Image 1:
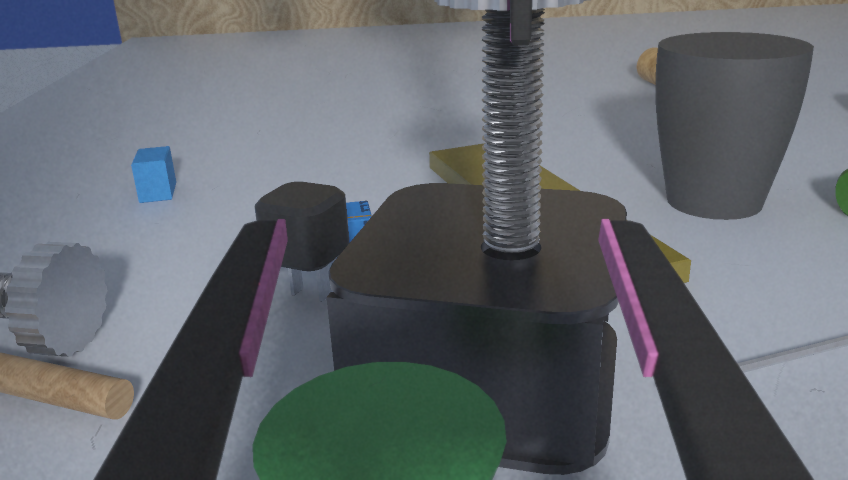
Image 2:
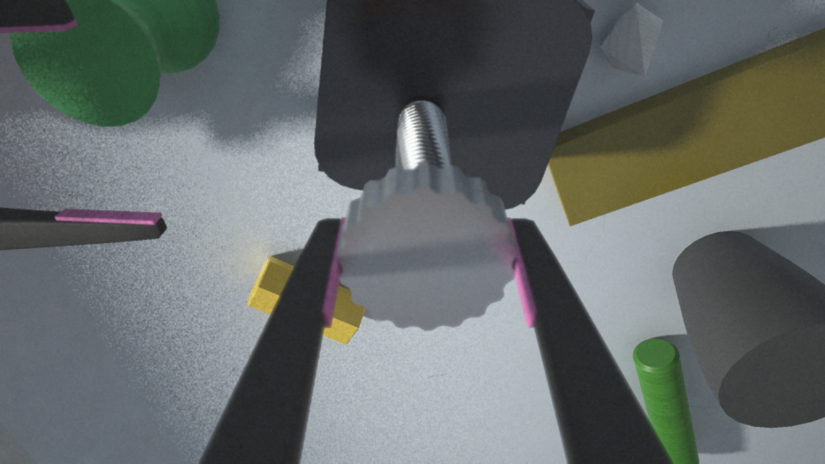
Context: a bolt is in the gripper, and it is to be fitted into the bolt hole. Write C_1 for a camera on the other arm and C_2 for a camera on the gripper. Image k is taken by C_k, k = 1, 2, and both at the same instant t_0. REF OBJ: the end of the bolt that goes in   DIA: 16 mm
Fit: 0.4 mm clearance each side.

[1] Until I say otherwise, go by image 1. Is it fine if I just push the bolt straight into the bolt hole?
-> Yes. It's lined up and straight, so guide it straight in.
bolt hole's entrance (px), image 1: [510, 246]
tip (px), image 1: [511, 241]
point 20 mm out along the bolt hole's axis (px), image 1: [511, 179]
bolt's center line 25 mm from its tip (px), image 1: [511, 156]
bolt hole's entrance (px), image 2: [420, 120]
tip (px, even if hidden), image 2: [421, 122]
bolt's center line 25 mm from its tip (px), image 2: [423, 157]
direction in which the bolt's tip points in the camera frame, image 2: [0.00, -0.57, 0.82]
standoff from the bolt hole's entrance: 1.5 mm
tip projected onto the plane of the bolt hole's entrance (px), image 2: [421, 120]
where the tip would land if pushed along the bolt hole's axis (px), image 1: [511, 246]
